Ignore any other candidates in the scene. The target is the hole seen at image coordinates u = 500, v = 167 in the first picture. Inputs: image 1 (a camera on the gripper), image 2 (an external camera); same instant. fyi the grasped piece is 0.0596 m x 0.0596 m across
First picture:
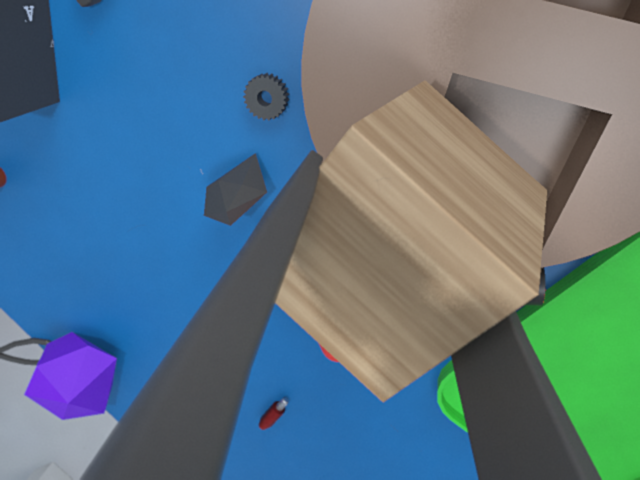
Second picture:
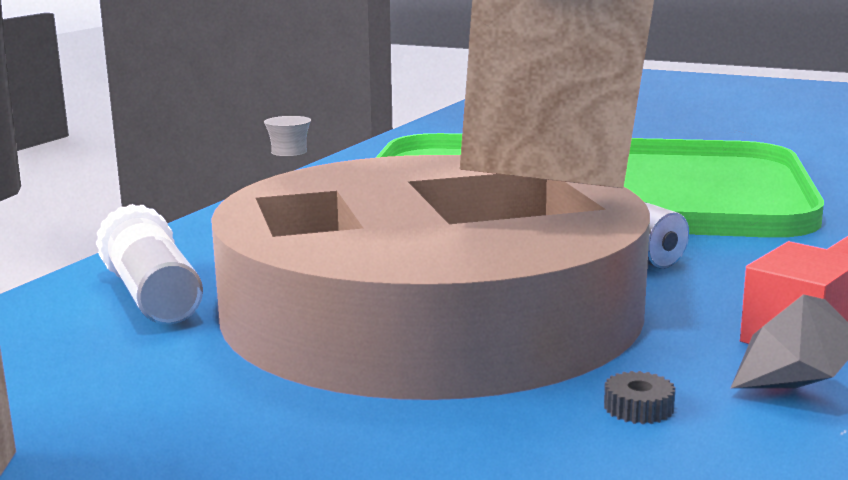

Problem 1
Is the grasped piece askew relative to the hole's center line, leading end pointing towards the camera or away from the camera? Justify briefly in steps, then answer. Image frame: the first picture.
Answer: Leading end at [431, 189]
50 mm back along its center line: [396, 241]
If it were straight, that would be at [429, 250]
The difference has a component of 12.0 px towards the camera
At about 2.83 px/mm, that's 12.0 / 2.83 = 4.2 mm
Its back end leans asin(4.2 / 50) = 5° that way, so its leading end points away from the camera
Answer: away
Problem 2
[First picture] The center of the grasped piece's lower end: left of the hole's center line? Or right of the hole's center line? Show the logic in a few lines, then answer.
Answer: Leading end at [431, 189], hole at [500, 167]
Gap along the axis ≈ 26.7 mm
Pushed straight in, it lands at [432, 166]
Its miss has a component of 67.7 px left
Scale that way ≈ 2.38 px/mm
Offset = 67.7 / 2.38 = 28.4 mm
Answer: left
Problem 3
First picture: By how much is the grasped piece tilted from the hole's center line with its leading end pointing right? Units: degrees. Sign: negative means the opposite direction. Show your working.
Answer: Leading end at [431, 189]
50 mm back along its center line: [396, 241]
If it were straight, that would be at [429, 250]
The difference has a component of 30.8 px left
At about 3.22 px/mm, that's 30.8 / 3.22 = 9.6 mm
Its back end leans asin(9.6 / 50) = 11° that way, so its leading end points right
Answer: +11
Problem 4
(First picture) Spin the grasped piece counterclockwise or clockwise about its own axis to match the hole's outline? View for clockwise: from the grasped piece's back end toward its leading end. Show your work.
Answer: Across its leading end, its midline runs from [375, 139] to [486, 240]
Matched to the hole, that would run from [362, 164] to [504, 216]
So it's rolled about 24° clockwise
Answer: counterclockwise
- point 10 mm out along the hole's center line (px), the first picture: [502, 175]
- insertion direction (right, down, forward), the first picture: [0.20, -0.47, 0.86]
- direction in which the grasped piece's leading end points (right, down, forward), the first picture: [0.40, -0.41, 0.82]
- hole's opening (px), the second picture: [502, 194]
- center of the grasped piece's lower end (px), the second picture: [545, 145]
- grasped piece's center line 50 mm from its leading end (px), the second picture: [560, 20]
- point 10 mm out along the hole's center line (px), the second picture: [502, 171]
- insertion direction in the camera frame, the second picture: [0.02, 0.95, 0.32]
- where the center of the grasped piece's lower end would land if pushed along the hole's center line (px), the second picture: [544, 211]
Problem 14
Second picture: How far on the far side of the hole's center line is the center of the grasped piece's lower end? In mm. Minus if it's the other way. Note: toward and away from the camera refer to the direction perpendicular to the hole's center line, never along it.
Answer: -23.3
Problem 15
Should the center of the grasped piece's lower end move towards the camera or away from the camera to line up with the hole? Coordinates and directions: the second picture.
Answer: away
